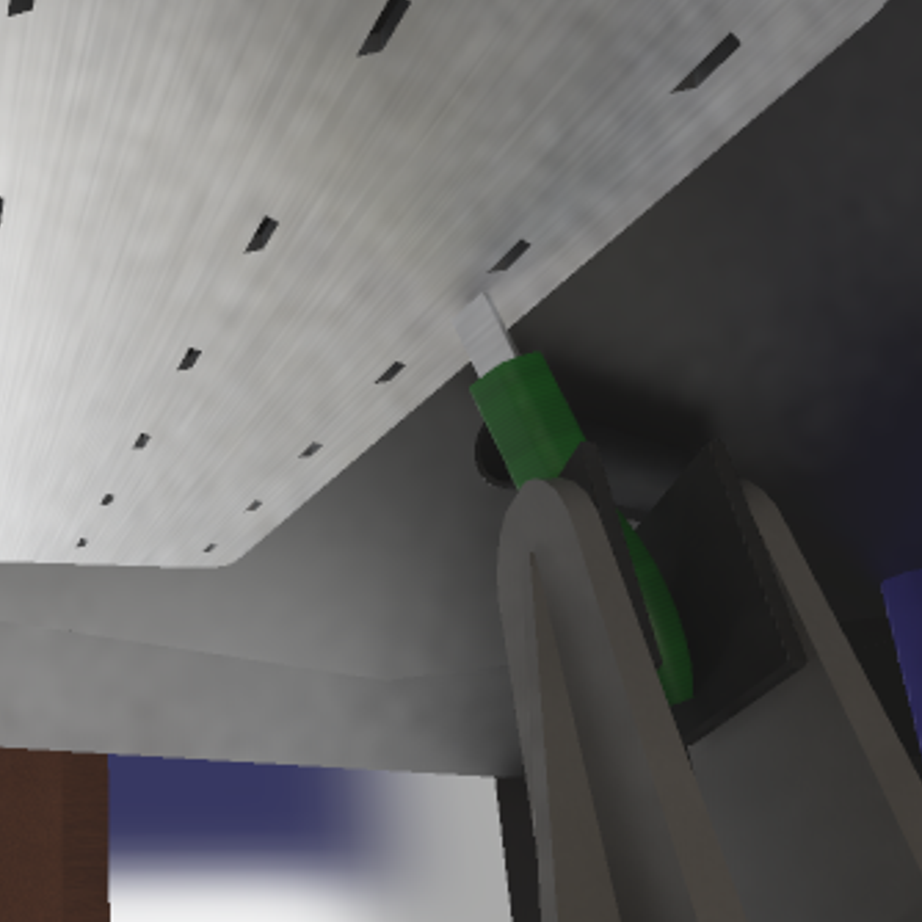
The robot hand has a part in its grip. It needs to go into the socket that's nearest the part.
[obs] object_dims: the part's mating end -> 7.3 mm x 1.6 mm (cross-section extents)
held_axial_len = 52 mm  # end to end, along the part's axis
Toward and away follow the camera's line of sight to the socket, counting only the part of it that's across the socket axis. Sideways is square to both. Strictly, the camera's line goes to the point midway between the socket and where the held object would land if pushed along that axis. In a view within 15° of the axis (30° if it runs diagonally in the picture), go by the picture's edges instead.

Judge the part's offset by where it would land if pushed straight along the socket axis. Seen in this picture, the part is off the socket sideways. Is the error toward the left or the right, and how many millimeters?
Toward the left, 5.1 mm

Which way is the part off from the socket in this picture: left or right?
left

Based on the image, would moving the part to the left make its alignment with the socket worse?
Yes

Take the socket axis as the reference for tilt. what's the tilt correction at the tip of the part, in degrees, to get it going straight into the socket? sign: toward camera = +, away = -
-10.1°

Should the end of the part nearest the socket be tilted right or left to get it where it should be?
right

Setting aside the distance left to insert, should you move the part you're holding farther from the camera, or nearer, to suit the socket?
Nearer

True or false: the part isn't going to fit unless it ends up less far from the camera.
True
